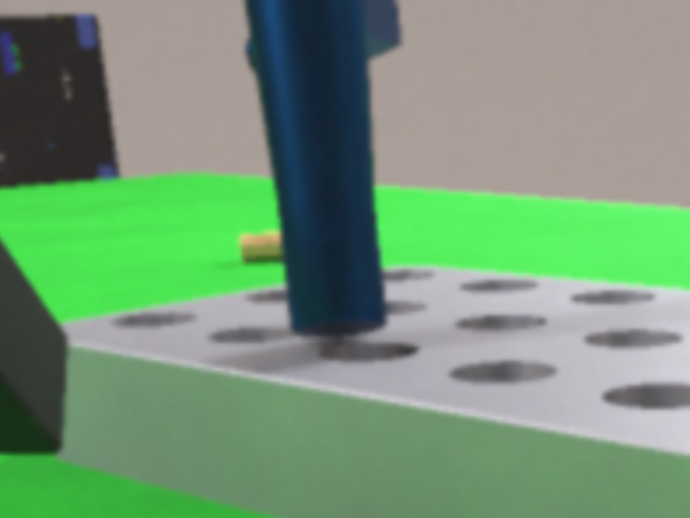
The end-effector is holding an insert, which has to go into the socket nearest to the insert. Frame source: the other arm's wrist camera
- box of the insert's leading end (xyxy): [292, 321, 385, 338]
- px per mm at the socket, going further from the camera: 1.1
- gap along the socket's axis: 3 mm
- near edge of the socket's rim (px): [370, 361]
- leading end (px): [339, 329]
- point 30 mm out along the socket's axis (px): [355, 150]
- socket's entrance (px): [368, 351]
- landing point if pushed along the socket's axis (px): [340, 345]
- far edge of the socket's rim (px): [367, 342]
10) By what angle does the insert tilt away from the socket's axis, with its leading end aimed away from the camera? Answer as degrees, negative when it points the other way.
-18
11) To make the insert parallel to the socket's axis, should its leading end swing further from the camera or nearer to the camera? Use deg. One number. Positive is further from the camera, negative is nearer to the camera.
18
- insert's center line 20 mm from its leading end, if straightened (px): [329, 199]
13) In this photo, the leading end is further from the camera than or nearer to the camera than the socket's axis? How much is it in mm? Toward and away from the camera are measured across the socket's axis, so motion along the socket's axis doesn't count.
Hard to tell from this view: somewhere between 3 mm nearer and 10 mm further. A closer look or another angle would help.
